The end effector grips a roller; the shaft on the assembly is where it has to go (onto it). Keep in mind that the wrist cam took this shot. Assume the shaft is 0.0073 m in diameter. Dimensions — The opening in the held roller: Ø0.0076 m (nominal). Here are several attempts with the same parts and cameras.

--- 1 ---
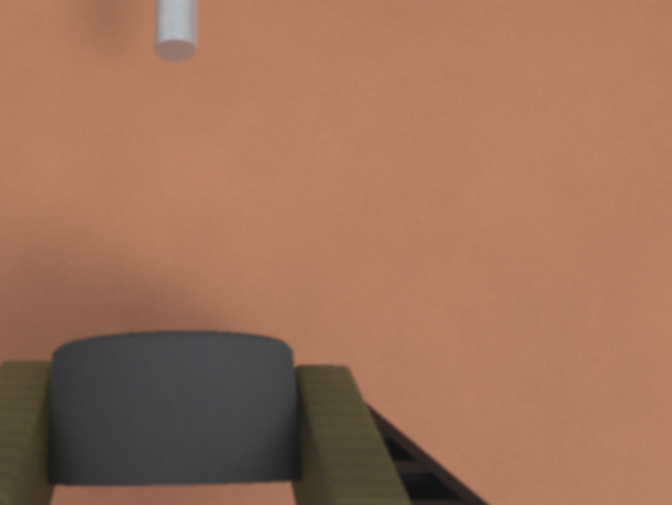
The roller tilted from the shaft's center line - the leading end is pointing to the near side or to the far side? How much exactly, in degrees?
0°

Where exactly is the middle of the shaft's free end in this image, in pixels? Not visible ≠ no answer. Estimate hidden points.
(175, 50)

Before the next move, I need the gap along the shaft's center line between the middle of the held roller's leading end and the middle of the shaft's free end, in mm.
51

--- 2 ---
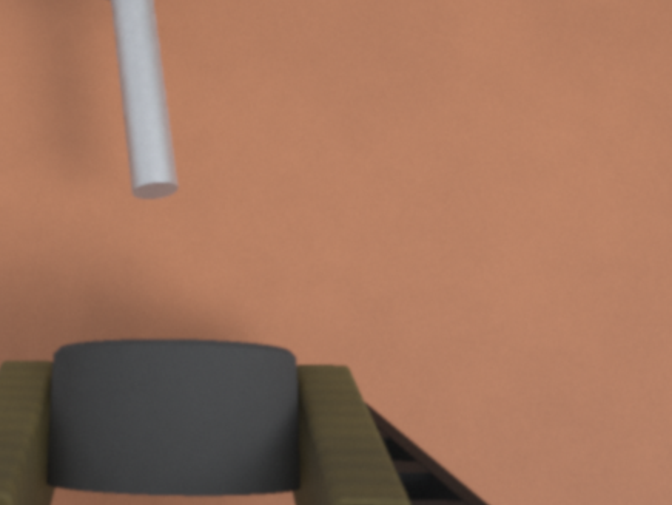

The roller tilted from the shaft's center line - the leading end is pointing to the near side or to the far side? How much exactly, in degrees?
3° to the near side

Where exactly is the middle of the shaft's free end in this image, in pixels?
(155, 190)

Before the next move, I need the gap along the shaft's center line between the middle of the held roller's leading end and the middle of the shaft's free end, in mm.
25

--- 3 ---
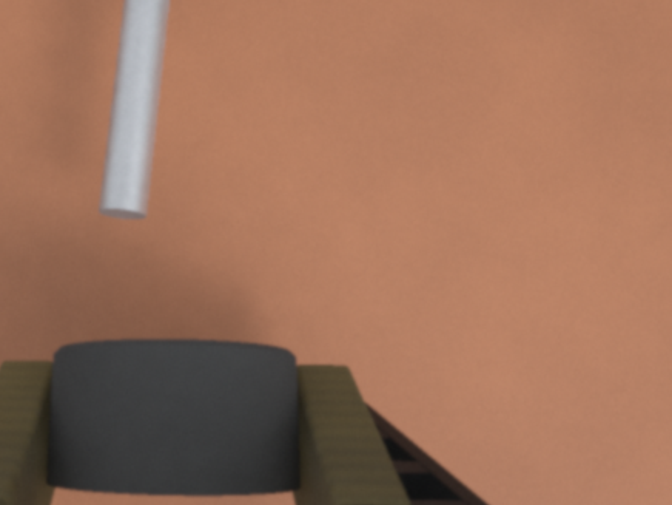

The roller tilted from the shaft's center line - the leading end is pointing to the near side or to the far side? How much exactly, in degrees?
4° to the far side

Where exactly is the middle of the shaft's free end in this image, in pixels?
(122, 214)

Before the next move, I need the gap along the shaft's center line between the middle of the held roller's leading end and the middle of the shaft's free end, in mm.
20

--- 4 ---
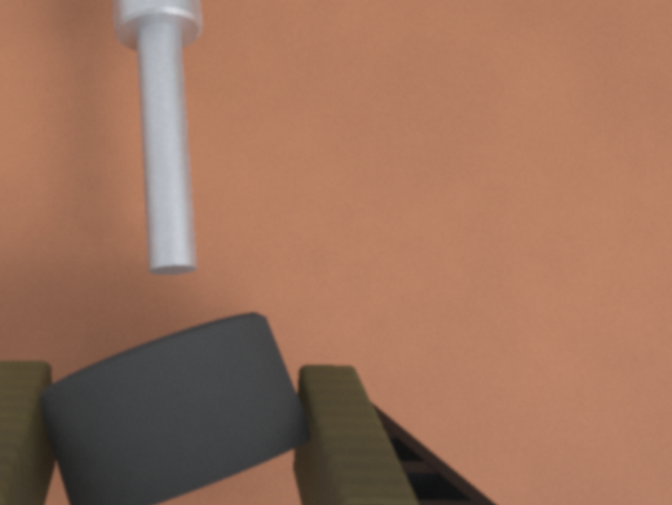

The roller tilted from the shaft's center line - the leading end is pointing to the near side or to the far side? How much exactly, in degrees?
1° to the far side

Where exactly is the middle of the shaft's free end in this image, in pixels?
(172, 270)

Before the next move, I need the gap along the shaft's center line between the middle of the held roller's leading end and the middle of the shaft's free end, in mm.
12
